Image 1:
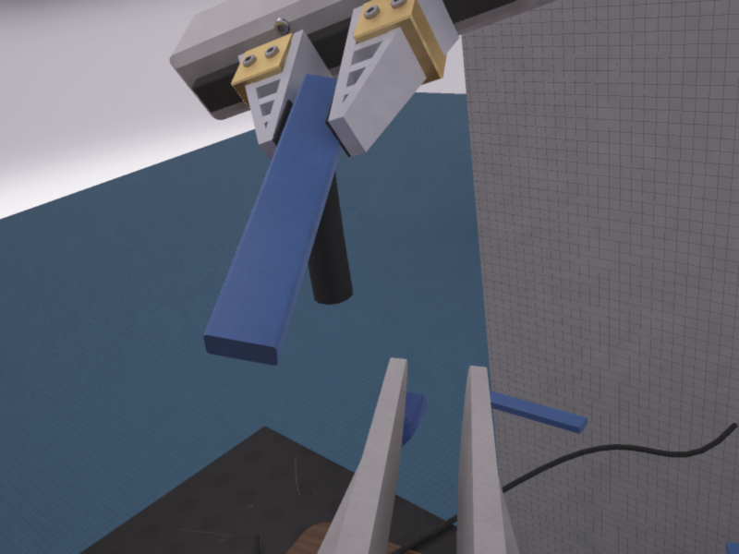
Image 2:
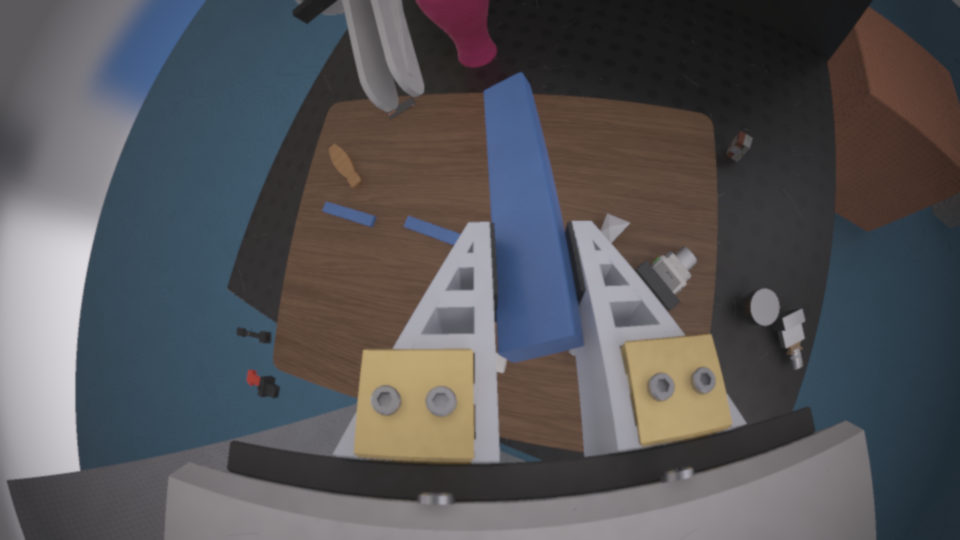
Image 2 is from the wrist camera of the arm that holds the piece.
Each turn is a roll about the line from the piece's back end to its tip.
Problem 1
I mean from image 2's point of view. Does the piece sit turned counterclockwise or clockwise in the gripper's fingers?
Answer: counterclockwise
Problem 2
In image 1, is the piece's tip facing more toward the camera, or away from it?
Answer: toward
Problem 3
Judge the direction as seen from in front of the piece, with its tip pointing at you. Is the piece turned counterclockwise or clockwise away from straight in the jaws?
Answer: clockwise
